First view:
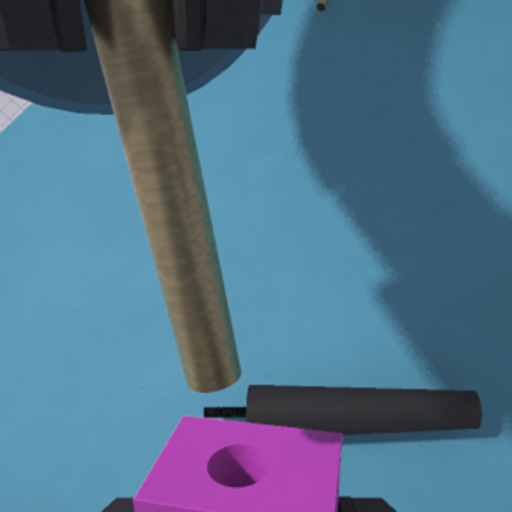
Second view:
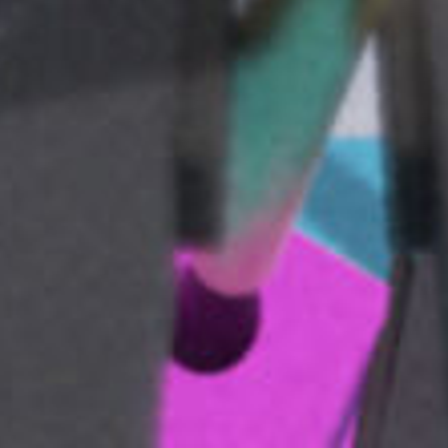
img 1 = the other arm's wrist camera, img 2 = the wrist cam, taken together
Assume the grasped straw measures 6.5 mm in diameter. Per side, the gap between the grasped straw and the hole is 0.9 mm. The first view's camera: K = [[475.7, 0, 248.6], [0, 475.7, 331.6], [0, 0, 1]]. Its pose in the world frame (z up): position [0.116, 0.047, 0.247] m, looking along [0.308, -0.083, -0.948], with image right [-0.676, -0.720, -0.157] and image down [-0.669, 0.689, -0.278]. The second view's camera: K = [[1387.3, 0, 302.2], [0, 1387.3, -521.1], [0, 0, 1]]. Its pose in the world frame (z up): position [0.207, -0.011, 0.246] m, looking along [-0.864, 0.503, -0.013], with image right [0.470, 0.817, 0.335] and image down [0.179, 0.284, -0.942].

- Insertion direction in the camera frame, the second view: [0.00, 0.70, 0.71]
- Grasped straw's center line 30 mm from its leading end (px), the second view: (287, 75)
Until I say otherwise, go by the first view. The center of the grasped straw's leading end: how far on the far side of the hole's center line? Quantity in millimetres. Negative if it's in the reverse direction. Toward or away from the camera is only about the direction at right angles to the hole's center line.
-1
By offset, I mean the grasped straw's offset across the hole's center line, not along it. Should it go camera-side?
No.
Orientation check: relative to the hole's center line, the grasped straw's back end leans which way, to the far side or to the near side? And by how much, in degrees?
Near side, 1°
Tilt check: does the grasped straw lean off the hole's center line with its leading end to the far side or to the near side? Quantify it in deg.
Far side, 1°
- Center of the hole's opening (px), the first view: (238, 464)
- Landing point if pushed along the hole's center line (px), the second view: (242, 299)
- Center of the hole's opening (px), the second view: (208, 312)
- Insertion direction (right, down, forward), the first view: [0.03, 0.90, 0.43]
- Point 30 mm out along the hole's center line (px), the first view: (225, 239)
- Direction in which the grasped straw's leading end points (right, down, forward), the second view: [-0.13, 0.69, 0.72]
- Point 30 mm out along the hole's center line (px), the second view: (183, 178)
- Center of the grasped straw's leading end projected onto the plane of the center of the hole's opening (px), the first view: (221, 473)
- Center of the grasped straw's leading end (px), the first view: (213, 376)
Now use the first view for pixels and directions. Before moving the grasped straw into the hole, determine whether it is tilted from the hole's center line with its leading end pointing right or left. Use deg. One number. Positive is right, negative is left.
7
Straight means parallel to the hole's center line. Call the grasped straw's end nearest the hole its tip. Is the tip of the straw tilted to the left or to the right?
The tip is tilted to the right.
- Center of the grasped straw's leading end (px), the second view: (235, 241)
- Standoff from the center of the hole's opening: 15 mm
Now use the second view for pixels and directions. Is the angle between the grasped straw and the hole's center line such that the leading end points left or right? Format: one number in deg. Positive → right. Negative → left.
-7
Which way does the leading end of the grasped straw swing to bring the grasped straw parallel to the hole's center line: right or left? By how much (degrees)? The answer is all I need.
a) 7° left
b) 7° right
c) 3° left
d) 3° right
b
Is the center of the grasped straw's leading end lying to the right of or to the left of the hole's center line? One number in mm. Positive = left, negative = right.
-3
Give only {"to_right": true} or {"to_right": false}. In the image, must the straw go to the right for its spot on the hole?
{"to_right": false}
